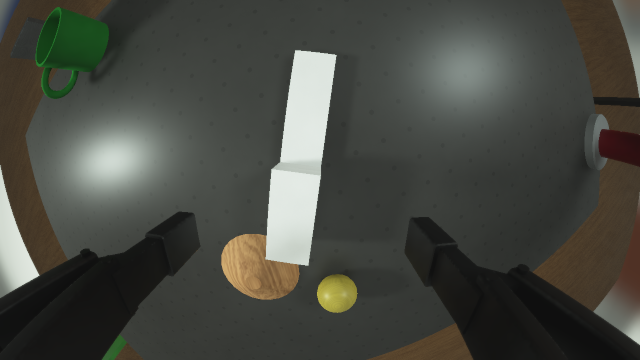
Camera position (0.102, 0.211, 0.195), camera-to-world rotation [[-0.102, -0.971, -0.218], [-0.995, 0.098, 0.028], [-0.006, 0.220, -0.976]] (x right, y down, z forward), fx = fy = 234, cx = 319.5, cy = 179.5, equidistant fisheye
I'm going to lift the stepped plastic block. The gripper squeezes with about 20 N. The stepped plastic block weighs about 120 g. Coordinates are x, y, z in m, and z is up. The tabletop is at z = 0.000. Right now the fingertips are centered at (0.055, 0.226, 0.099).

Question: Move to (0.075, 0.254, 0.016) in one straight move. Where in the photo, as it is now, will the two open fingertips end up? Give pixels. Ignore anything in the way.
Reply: (211, 169) and (335, 170)

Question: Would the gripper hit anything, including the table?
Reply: No
